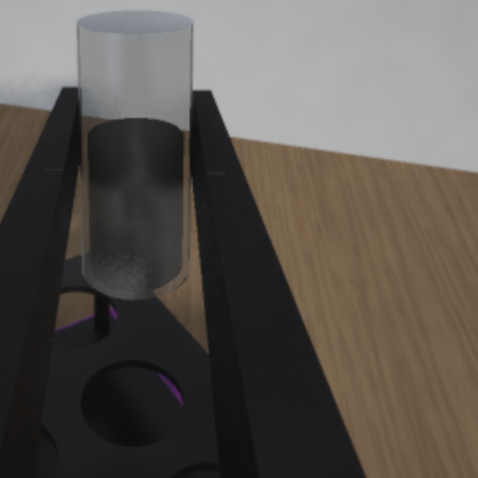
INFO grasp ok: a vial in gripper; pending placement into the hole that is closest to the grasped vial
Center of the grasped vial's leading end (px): [136, 270]
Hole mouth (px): [132, 400]
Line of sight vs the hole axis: 44.2°
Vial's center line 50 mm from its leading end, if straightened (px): [143, 47]
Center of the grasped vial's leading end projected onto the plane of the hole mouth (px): [132, 401]
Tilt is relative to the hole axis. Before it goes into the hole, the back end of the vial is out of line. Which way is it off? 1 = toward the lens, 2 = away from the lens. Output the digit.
2
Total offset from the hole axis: 0.3 mm
